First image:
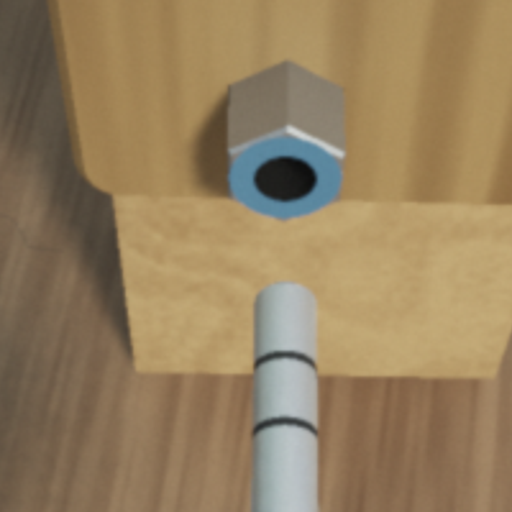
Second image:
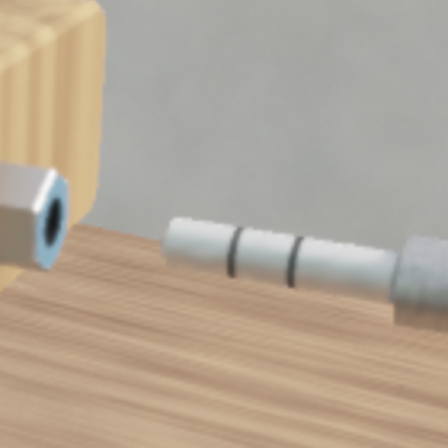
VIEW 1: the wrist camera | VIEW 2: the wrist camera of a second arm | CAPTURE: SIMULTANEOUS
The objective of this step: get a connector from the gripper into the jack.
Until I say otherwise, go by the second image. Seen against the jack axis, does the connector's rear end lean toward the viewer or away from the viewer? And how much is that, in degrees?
0°
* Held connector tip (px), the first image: (285, 295)
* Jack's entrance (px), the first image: (285, 179)
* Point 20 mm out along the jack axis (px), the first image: (286, 334)
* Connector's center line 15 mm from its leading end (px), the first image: (284, 420)
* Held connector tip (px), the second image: (165, 241)
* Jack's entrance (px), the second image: (52, 222)
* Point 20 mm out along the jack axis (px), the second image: (202, 246)
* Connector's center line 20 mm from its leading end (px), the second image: (321, 266)
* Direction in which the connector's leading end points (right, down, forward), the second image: [-0.91, -0.17, 0.37]
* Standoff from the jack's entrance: 15 mm
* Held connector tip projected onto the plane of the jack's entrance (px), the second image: (52, 222)
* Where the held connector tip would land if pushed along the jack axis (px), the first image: (284, 179)
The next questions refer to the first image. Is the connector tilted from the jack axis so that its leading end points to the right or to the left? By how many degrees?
0°
